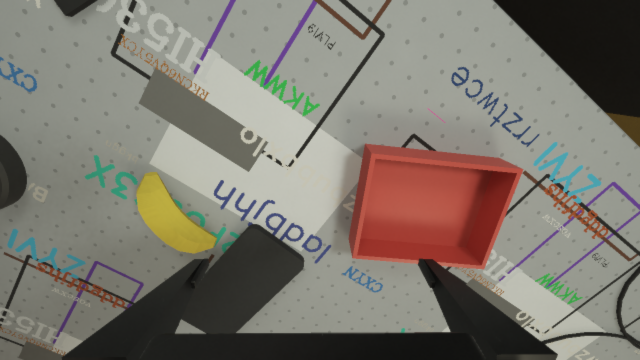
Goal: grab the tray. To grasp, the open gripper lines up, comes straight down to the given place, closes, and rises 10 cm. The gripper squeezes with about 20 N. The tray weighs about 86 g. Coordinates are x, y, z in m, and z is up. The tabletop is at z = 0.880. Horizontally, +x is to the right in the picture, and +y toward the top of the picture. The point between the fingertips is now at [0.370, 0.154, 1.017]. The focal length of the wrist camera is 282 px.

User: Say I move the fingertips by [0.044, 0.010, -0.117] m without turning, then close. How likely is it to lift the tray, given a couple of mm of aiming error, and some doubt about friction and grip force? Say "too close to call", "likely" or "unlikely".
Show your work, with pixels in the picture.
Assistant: Open fingertips: [304, 167] and [423, 168]
Their height above the table: 0.020 m
Way in: clear.
The fingers overlap it by 0.014 m from their tips.
Width at the pads: 0.004 m
Once gripped, the pads press on it about 5° from head-on.
Weight: about 86 g
Center of mass: [423, 205], 0.072 m horizontally from the middle of where it's gripped
The pads can hold that.
Answer: likely

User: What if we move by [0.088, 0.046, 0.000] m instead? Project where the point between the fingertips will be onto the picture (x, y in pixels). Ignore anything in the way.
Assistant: [507, 175]

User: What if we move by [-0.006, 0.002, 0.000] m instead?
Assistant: [302, 258]
